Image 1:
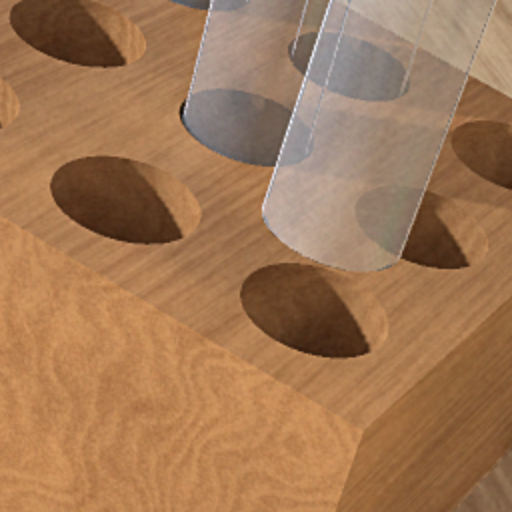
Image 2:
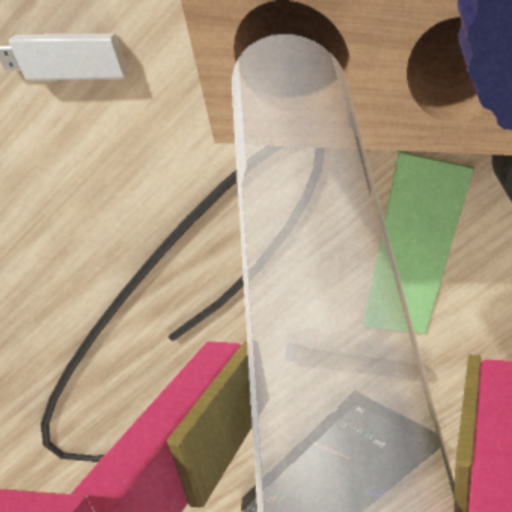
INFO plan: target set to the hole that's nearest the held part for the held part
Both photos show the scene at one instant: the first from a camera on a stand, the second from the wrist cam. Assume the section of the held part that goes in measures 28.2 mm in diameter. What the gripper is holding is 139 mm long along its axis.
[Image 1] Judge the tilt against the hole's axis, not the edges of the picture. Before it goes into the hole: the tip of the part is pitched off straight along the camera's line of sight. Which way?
Toward the lens
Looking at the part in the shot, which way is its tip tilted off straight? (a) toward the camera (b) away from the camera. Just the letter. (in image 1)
a
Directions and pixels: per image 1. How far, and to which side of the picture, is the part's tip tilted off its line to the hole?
2° to the left
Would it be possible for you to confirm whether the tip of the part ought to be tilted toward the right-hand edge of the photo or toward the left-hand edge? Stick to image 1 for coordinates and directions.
It ought to be tilted toward the right-hand edge.
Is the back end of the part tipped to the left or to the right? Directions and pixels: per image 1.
right
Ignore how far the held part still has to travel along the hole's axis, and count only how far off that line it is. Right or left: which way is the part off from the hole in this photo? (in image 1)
It's off to the left.
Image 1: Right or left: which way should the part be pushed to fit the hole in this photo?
It should be pushed to the right.
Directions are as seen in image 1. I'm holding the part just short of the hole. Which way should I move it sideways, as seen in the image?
Right.
